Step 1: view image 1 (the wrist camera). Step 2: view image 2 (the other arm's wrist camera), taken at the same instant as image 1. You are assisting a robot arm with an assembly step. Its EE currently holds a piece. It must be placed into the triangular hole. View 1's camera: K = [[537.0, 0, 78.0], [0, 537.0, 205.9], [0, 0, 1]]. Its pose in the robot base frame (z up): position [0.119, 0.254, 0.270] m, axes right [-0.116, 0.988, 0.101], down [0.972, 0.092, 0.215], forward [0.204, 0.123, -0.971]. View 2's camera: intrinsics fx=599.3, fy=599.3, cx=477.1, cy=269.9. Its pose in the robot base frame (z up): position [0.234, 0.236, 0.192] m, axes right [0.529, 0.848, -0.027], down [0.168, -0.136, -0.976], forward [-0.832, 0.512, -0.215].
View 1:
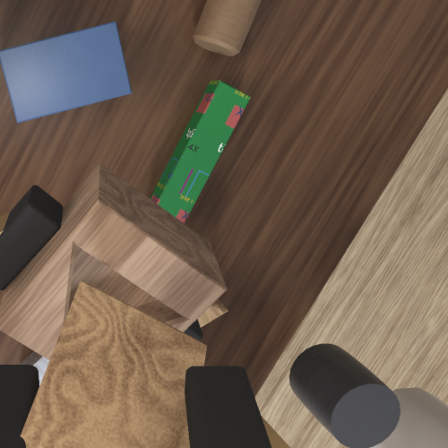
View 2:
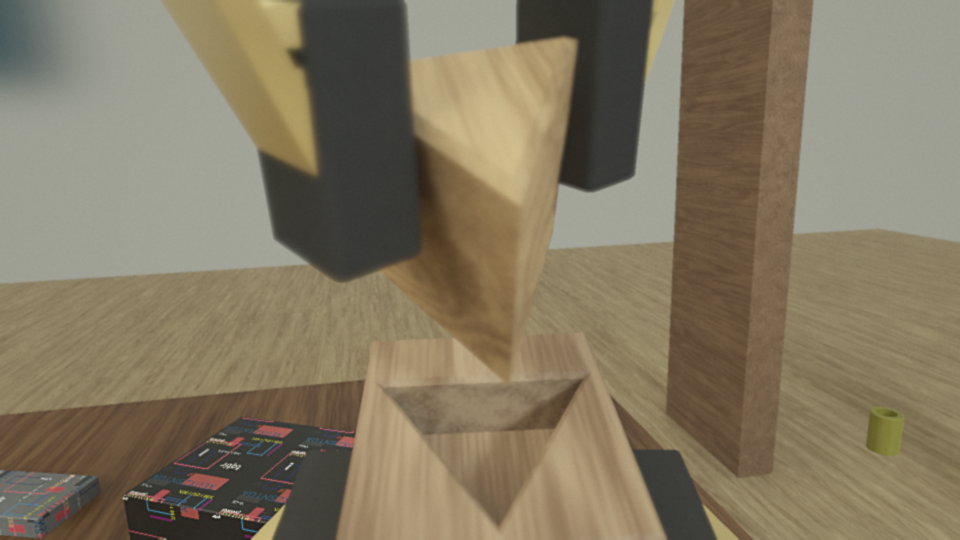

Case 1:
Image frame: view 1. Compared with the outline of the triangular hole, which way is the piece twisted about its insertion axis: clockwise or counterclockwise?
It's twisted counterclockwise.
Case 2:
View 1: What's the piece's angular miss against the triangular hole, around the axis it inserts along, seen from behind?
10.7 degrees counterclockwise
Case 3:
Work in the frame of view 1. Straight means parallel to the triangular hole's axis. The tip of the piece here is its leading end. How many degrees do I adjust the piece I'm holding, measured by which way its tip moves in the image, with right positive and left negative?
-15.3°
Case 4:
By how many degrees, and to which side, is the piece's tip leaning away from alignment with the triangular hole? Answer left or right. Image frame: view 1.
15.3 degrees, right
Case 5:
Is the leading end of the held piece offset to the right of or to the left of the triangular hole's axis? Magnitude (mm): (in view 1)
4.4 mm right
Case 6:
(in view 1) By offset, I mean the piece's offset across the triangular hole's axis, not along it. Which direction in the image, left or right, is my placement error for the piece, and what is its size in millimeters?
Right, 4.4 mm
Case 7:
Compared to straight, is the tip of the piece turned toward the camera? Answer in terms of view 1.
Yes
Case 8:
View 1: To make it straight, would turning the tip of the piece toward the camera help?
No
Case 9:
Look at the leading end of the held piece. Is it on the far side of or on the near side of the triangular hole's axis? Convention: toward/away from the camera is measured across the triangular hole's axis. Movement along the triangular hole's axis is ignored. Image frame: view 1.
near side
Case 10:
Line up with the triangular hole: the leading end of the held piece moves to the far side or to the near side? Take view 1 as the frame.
far side
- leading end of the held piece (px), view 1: (127,326)
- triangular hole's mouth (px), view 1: (107,309)
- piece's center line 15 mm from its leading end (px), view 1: (109,393)
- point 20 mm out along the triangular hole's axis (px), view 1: (107,367)
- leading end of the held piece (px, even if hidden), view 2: (478,293)
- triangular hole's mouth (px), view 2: (488,417)
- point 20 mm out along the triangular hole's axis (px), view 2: (487,293)
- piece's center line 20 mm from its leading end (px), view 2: (476,188)
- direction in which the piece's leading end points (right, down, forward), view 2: [0.01, 0.64, 0.77]
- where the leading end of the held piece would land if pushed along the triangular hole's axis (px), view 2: (479,382)
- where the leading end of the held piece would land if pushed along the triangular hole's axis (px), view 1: (125,285)
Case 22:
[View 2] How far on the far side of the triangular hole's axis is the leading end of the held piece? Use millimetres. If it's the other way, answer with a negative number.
7.9
